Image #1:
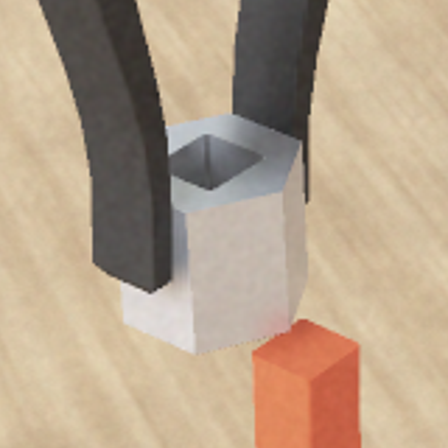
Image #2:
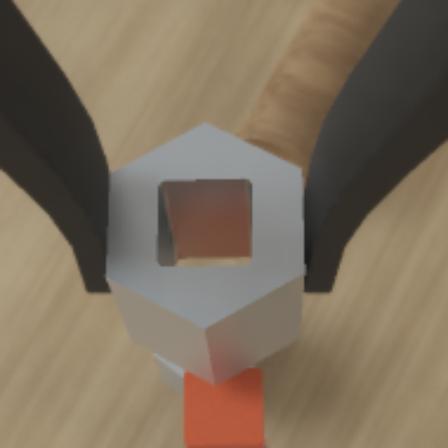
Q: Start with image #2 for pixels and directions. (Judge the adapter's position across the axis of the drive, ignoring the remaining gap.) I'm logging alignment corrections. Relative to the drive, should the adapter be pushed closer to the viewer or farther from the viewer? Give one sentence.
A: It should be pushed closer to the viewer.

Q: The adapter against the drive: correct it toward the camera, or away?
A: toward the camera

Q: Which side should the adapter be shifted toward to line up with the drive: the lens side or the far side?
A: the lens side
